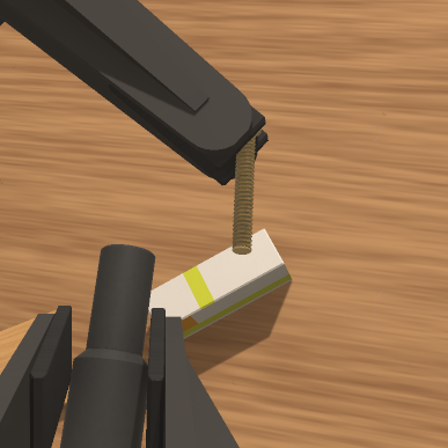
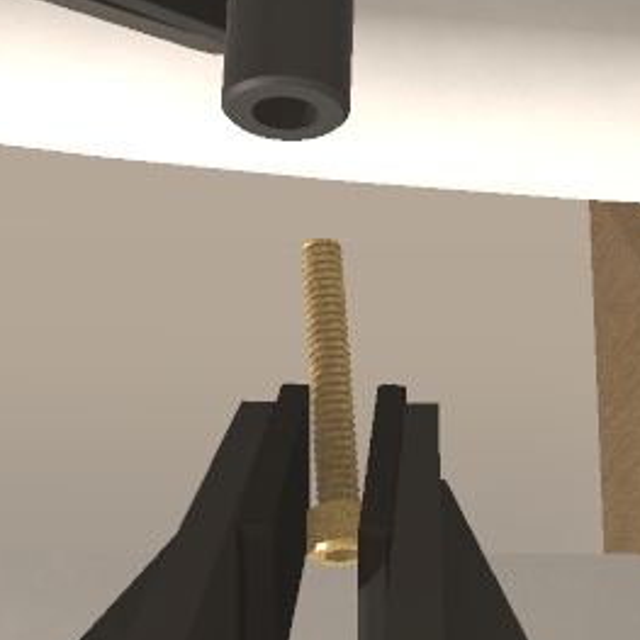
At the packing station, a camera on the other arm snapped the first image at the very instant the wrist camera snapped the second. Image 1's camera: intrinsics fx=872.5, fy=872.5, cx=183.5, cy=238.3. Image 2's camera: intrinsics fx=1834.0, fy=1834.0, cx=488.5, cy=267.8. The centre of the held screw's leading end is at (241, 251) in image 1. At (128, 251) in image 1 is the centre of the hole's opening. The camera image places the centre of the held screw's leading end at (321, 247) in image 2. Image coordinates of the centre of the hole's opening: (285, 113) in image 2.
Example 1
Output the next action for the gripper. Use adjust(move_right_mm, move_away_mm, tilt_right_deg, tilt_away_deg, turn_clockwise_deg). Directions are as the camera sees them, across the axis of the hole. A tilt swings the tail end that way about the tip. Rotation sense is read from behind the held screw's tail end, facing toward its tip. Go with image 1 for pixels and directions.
adjust(-16.6, 1.7, 3, -7, 0)
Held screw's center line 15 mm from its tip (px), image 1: (245, 161)
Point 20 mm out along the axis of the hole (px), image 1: (145, 127)
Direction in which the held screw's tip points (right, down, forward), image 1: [-0.06, 0.92, -0.38]
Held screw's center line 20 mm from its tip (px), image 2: (339, 508)
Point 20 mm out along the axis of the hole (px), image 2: (269, 409)
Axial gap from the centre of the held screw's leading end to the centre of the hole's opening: 1.7 mm
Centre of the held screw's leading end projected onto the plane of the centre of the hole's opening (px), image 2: (321, 226)
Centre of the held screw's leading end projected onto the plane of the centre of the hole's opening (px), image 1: (240, 262)
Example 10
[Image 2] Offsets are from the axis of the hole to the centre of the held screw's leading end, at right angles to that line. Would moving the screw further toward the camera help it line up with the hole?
Yes
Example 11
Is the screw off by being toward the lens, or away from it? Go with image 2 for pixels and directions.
Away from the lens, 16.5 mm.
